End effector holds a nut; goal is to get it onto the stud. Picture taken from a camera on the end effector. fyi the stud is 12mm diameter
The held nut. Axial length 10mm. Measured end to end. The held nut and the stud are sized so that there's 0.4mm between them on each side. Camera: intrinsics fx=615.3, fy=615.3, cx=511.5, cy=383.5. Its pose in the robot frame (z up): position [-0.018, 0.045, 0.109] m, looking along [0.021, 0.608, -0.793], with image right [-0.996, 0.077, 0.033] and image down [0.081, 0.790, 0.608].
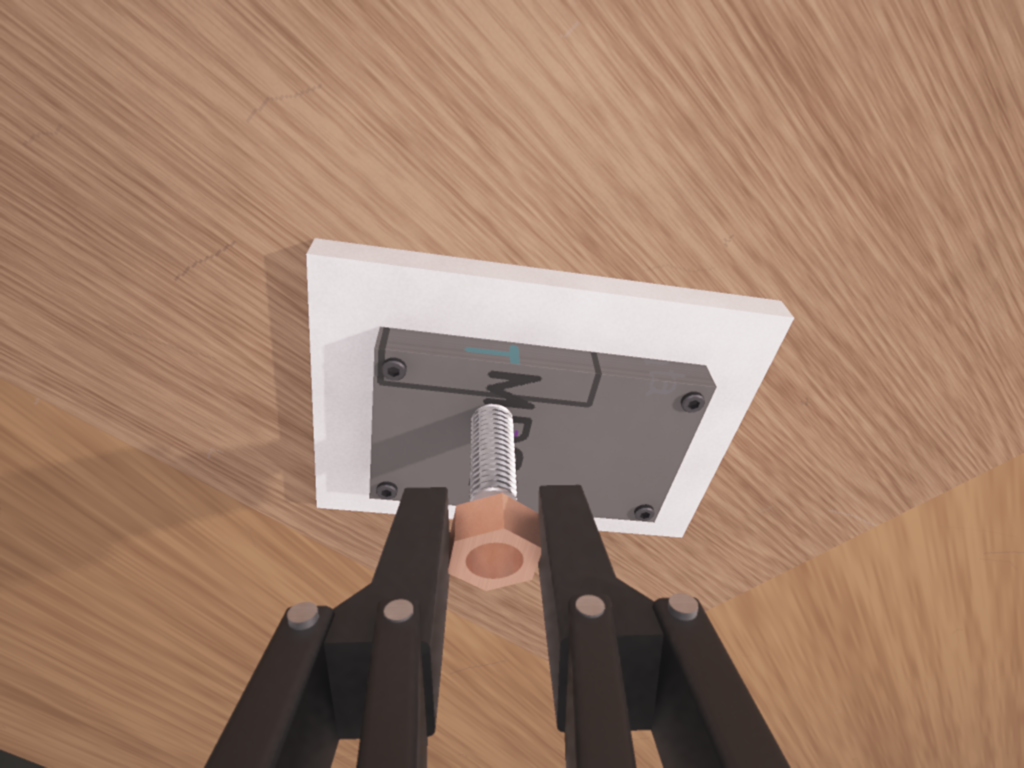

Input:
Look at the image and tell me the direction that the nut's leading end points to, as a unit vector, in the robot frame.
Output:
[0.02, 0.00, -1.00]
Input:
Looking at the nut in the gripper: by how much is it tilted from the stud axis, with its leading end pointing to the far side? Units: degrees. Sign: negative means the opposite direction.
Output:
0
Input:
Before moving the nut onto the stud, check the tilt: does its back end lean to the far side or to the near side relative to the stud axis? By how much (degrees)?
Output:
0°
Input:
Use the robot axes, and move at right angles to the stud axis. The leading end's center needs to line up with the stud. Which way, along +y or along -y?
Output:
+y
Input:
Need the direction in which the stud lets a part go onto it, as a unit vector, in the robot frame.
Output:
[0.00, 0.00, -1.00]
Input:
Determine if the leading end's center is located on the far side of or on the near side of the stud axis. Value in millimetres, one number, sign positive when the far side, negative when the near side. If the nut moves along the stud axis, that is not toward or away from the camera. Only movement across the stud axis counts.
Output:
-2
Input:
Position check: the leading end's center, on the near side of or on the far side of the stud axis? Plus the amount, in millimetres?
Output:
2 mm to the near side
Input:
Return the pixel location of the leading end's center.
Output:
(493, 524)
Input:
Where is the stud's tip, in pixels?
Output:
(493, 505)
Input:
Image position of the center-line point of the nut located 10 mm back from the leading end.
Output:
(494, 560)
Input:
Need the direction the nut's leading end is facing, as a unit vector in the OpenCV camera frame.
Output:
[-0.05, -0.61, 0.79]
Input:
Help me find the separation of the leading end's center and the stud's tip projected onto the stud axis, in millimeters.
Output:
8
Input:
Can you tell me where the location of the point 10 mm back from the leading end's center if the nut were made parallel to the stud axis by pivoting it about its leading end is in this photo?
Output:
(493, 560)
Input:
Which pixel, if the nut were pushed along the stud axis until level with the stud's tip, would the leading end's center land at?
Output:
(493, 499)
